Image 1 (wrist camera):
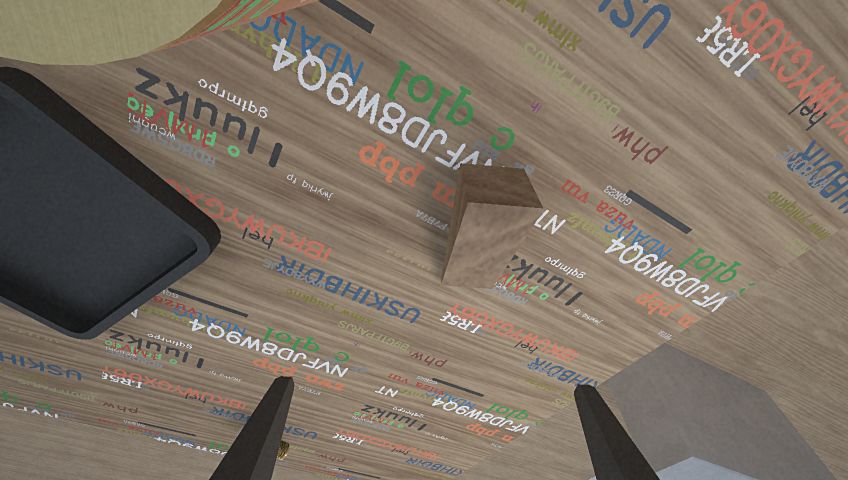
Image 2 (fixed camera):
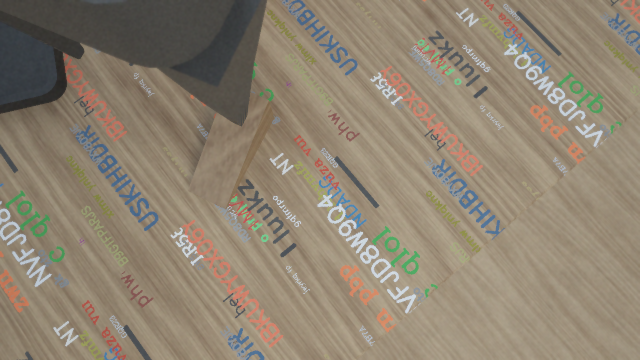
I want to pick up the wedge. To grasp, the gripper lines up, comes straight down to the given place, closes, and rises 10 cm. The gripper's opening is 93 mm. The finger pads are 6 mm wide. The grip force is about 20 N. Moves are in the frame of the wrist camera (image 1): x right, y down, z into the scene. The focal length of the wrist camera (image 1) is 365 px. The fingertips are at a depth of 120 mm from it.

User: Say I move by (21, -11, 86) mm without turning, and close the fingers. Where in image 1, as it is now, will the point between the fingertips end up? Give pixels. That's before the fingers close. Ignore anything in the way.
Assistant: (467, 303)

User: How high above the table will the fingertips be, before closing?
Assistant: 17 mm

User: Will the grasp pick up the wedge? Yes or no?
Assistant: No
